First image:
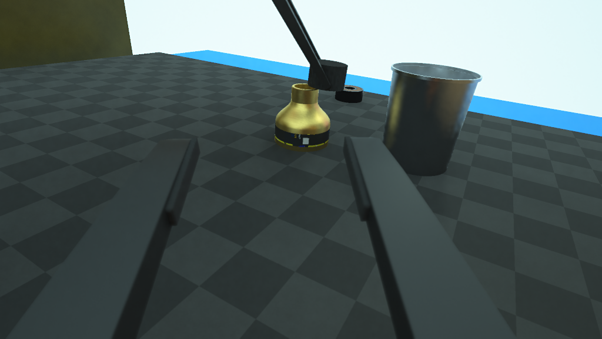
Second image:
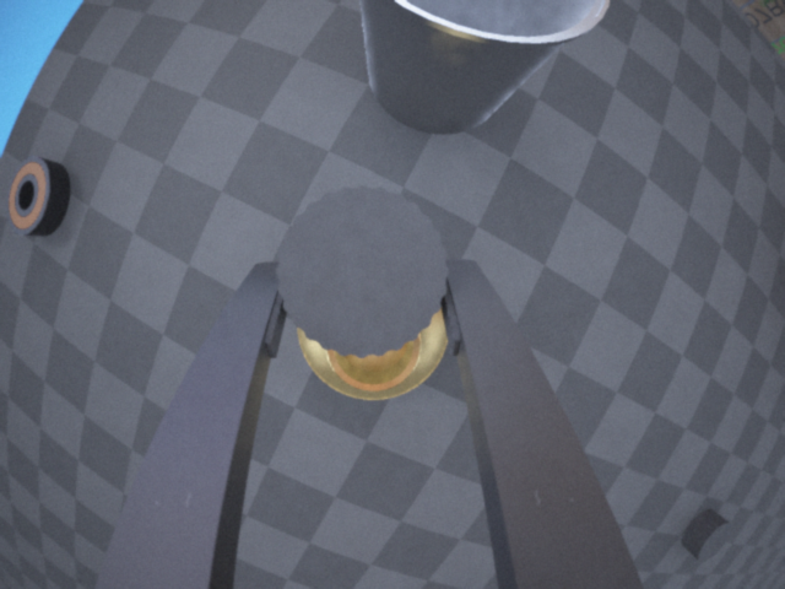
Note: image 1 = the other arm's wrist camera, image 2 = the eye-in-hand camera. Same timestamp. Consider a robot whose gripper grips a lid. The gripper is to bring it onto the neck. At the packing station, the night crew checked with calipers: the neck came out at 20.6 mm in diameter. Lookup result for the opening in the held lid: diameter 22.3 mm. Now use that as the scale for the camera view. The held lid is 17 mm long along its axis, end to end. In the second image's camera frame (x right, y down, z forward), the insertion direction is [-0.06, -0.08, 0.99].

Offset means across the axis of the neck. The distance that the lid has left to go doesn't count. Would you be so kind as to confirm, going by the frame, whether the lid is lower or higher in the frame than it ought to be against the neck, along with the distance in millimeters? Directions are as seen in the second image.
Higher, 15.2 mm
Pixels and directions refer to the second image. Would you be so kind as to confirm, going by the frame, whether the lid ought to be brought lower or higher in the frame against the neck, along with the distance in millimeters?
Lower, 15.2 mm
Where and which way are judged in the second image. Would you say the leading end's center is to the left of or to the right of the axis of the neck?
left
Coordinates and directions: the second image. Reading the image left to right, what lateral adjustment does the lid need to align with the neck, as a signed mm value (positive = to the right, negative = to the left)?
+1.6 mm
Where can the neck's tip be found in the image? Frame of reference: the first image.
[305, 86]
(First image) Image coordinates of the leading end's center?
[325, 86]
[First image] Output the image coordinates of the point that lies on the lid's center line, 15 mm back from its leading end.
[328, 66]
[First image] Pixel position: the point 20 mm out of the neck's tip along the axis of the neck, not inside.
[307, 59]
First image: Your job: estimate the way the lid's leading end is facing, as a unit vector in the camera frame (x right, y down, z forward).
[-0.12, 0.88, 0.45]
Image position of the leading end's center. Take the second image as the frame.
[365, 274]
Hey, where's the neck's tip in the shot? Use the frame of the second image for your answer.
[373, 346]
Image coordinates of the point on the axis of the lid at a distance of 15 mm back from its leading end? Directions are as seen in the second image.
[362, 271]
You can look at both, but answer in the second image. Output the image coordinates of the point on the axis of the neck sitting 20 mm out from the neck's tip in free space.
[373, 373]
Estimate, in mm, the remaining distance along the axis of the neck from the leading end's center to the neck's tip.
0.9 mm
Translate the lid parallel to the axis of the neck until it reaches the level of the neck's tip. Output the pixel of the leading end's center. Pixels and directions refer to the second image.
[365, 274]
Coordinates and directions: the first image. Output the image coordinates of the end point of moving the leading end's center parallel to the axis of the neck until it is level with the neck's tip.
[325, 87]
